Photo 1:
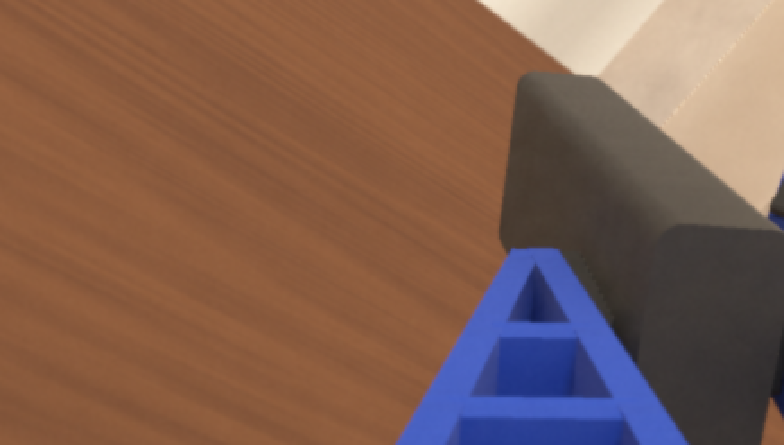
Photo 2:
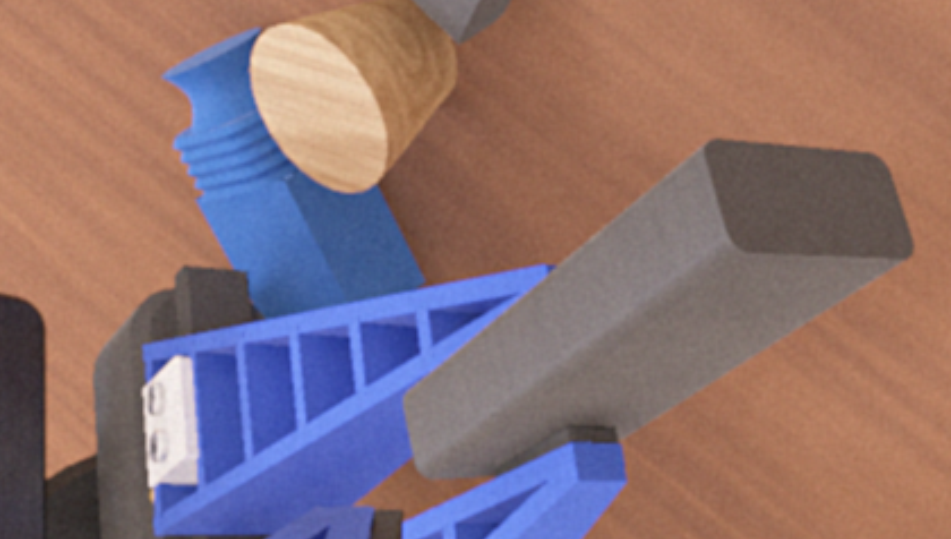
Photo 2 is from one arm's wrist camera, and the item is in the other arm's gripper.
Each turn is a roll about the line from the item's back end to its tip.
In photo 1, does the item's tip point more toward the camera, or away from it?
away

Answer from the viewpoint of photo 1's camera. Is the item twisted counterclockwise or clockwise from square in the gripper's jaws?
clockwise
